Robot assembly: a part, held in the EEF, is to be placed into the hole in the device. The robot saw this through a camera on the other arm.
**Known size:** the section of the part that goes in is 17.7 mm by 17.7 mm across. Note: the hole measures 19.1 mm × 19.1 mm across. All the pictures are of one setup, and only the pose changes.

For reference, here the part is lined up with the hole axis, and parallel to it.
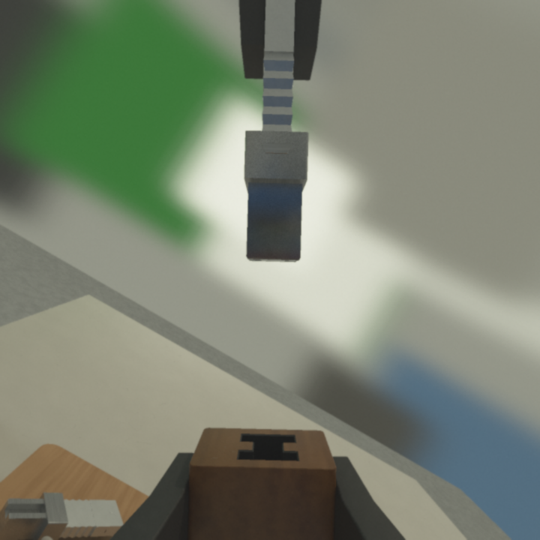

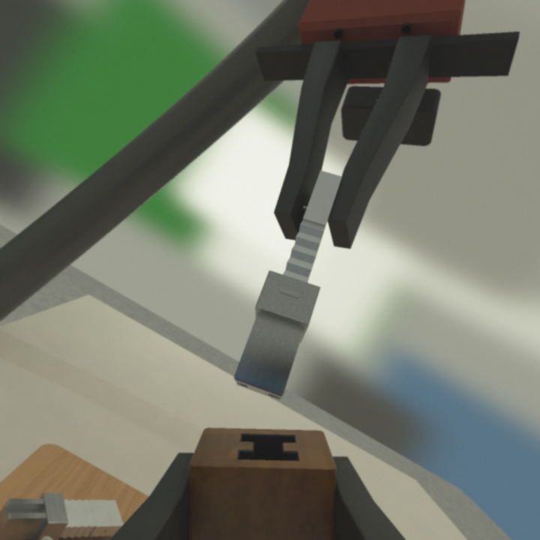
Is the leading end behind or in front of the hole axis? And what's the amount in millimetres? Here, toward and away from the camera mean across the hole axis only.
Behind, 5.0 mm

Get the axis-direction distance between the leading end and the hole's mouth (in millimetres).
17.5 mm
